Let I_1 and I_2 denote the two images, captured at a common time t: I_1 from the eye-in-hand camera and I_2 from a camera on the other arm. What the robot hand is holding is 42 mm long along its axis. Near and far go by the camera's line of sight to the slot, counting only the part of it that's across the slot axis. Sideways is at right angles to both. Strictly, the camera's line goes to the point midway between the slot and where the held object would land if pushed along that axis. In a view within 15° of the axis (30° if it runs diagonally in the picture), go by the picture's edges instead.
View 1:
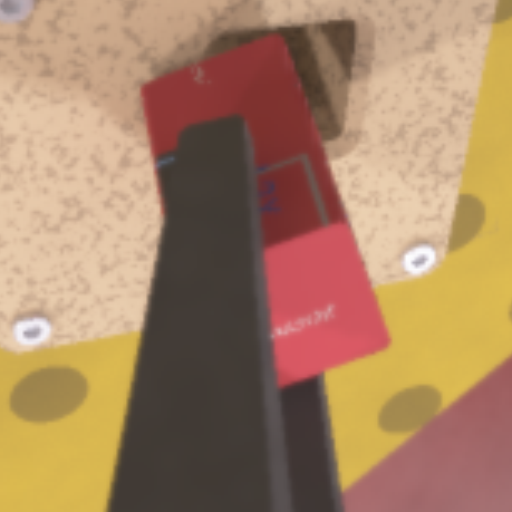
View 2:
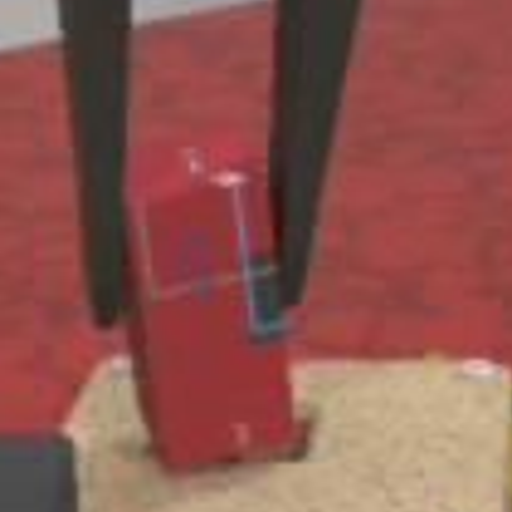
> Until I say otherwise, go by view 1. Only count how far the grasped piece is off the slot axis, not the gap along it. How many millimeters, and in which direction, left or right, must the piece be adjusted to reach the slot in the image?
8 mm, right
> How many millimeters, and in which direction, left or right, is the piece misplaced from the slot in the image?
8 mm, left
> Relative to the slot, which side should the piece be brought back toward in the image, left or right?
Right
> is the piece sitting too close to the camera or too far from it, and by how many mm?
too close to the camera, 6 mm
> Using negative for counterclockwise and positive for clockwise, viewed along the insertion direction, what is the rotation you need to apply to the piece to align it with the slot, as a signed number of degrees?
+21°
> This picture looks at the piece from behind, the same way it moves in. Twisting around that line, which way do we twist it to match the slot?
Clockwise.
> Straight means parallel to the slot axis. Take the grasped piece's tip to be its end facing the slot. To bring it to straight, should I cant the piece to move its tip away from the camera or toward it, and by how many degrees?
Tip toward the camera, 8°
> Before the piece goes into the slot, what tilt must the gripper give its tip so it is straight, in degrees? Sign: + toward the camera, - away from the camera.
+8°
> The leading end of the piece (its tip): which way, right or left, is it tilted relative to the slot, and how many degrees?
Right, 7°
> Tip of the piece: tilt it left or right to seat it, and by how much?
Left by 7°
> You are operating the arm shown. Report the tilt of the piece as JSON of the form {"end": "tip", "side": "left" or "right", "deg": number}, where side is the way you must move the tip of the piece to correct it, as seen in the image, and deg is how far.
{"end": "tip", "side": "left", "deg": 7}
